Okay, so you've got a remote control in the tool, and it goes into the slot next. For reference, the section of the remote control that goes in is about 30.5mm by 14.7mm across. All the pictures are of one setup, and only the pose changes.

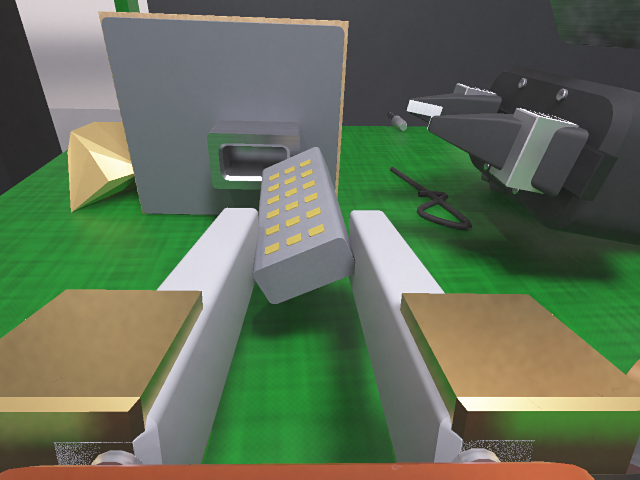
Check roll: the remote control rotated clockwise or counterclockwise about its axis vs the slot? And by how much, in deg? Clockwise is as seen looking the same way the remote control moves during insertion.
25° counterclockwise
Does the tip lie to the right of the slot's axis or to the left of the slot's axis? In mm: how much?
20.2 mm right
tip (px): (295, 171)
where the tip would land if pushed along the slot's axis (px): (295, 169)

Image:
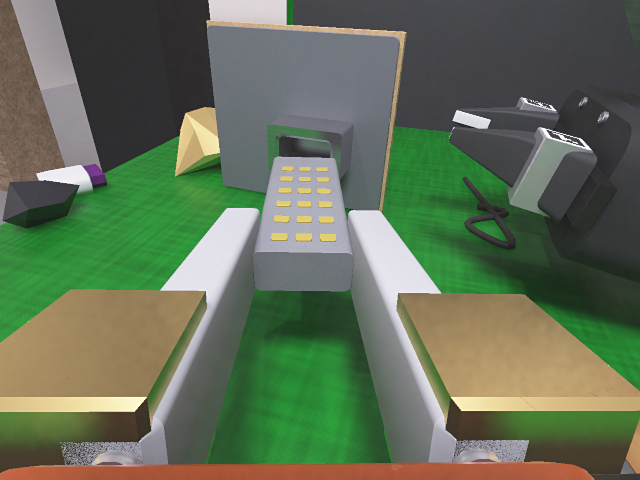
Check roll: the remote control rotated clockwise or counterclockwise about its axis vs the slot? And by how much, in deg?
0°
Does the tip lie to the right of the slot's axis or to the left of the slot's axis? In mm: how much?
12.6 mm right
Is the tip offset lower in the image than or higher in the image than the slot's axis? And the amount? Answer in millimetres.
1.8 mm higher
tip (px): (304, 171)
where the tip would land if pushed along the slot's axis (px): (324, 152)

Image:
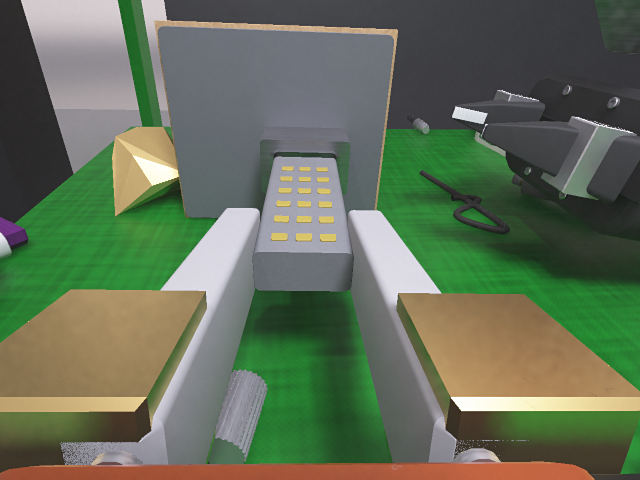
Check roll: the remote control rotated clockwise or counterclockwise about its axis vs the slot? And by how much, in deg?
0°
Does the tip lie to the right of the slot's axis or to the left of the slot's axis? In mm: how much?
0.0 mm
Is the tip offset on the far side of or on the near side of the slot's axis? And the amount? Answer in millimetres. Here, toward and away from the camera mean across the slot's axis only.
0.0 mm
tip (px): (304, 171)
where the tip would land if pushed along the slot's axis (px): (304, 168)

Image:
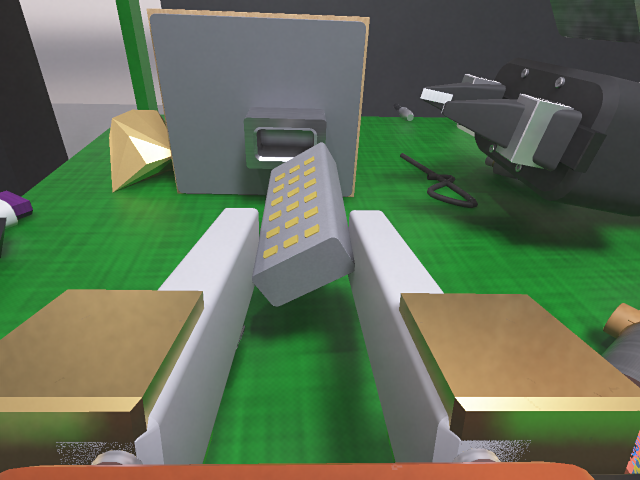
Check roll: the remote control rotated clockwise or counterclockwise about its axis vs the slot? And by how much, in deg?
32° counterclockwise
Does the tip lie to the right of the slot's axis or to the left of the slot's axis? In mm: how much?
10.2 mm right
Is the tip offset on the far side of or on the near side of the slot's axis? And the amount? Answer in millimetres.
1.6 mm to the far side
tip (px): (303, 168)
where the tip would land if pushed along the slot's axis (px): (303, 149)

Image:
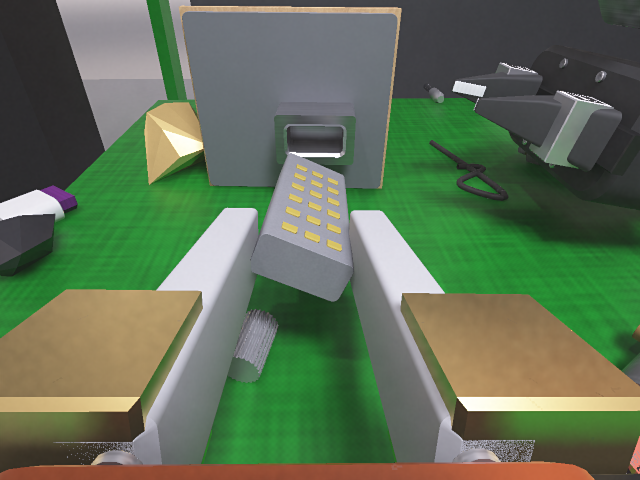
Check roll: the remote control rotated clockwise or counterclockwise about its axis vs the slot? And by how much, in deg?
23° clockwise
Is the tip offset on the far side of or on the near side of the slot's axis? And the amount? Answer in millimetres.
6.1 mm to the far side
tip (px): (312, 177)
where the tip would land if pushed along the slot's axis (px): (314, 151)

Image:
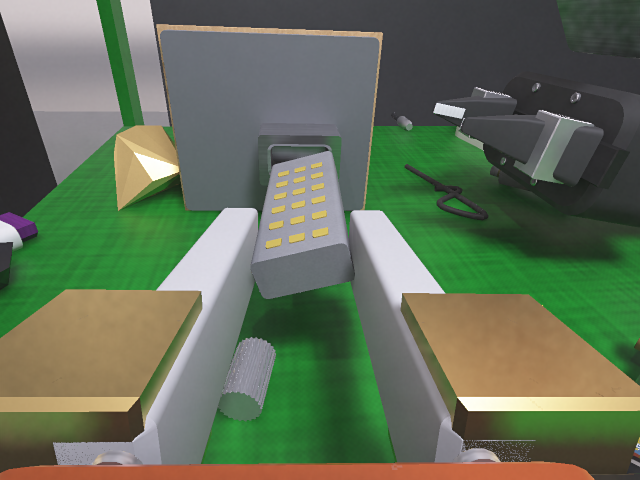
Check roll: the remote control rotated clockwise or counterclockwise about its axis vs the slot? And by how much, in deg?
16° counterclockwise
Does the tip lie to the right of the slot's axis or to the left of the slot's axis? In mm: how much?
2.1 mm right
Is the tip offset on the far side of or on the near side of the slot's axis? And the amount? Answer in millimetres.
2.1 mm to the near side
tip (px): (304, 171)
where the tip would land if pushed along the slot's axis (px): (303, 157)

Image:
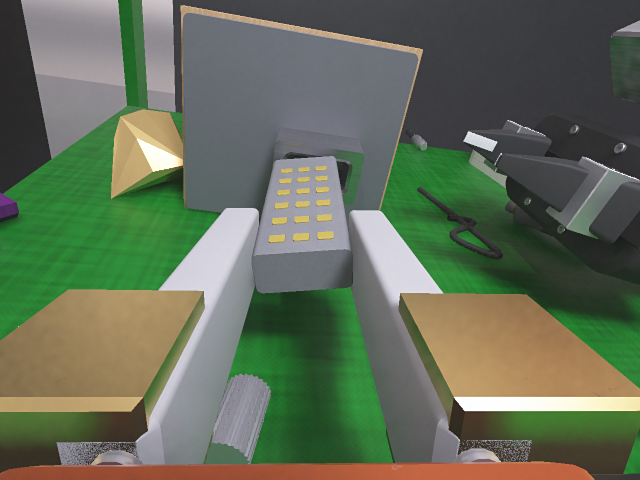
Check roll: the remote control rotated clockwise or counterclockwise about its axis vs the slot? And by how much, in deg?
13° counterclockwise
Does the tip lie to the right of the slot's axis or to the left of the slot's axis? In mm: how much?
5.2 mm left
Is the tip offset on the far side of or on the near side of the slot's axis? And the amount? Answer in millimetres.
1.9 mm to the near side
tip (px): (305, 172)
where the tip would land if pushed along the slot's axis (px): (305, 170)
